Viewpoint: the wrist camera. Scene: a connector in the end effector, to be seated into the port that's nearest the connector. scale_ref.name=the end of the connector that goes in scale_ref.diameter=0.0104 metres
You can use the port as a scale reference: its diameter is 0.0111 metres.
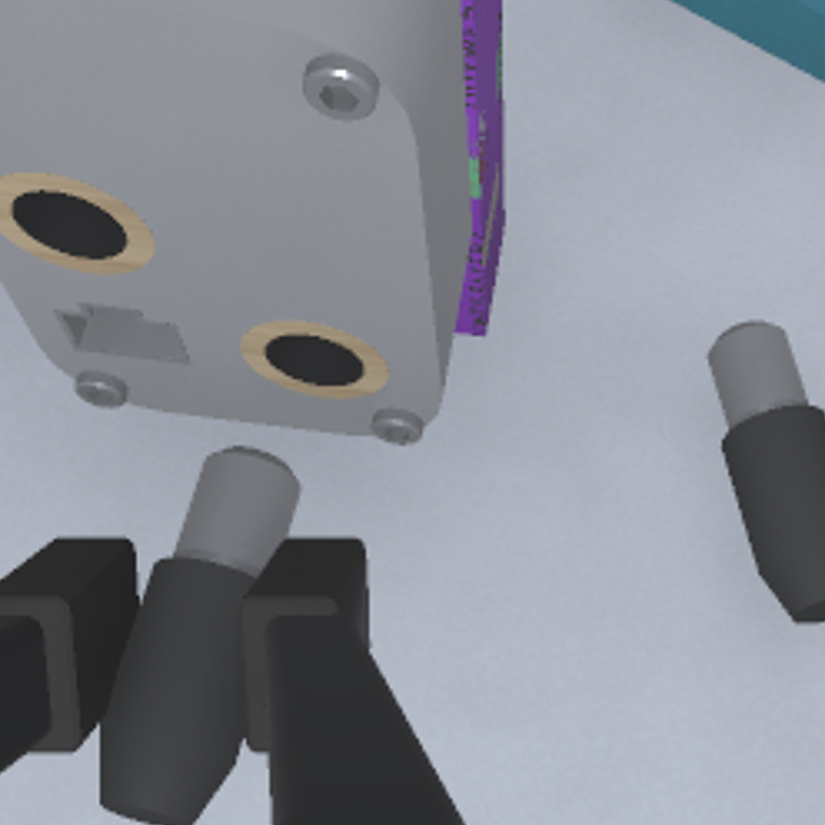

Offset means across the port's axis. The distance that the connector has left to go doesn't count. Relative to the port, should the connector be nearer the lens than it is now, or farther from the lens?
Farther

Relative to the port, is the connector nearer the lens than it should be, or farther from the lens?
Nearer

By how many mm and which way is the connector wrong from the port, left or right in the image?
3.6 mm left

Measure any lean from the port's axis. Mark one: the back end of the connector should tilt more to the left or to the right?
right
